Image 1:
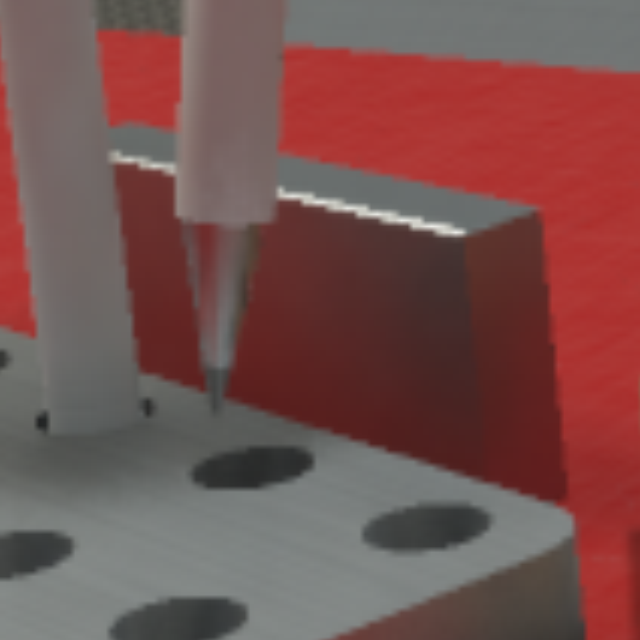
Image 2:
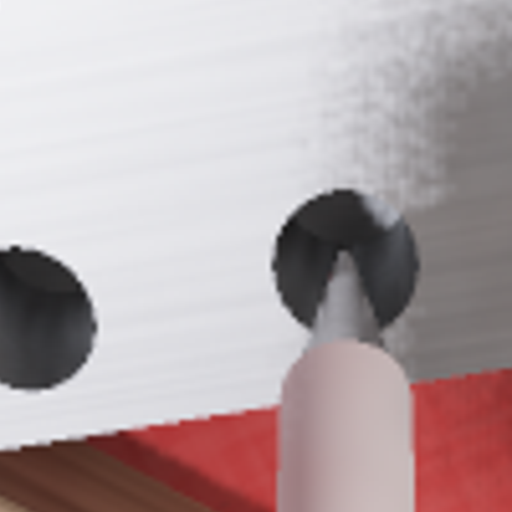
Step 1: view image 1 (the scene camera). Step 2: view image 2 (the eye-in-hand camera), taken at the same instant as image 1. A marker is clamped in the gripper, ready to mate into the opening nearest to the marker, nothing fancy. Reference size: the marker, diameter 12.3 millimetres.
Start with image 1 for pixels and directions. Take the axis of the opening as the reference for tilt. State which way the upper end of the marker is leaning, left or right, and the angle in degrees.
Right, 9 degrees
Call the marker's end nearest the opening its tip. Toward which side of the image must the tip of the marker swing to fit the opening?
Right
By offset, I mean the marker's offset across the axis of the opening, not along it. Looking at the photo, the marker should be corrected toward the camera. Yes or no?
No
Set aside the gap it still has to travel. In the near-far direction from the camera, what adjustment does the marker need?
Move it farther from the camera.
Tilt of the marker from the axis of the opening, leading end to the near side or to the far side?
Near side
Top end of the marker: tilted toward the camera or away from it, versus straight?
Away
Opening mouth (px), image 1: [252, 467]
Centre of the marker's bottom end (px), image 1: [215, 412]
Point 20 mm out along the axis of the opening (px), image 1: [235, 316]
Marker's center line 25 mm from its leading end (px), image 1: [225, 215]
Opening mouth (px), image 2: [345, 266]
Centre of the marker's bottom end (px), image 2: [345, 256]
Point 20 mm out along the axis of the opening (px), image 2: [344, 342]
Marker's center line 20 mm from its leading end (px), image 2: [345, 369]
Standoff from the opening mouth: 0.8 cm
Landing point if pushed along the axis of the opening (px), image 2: [345, 226]
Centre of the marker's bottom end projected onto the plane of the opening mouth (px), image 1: [222, 476]
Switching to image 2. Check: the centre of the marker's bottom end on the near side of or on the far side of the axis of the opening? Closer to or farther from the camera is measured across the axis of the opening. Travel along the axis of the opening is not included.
Near side
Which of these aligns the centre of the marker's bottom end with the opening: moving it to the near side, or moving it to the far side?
Far side
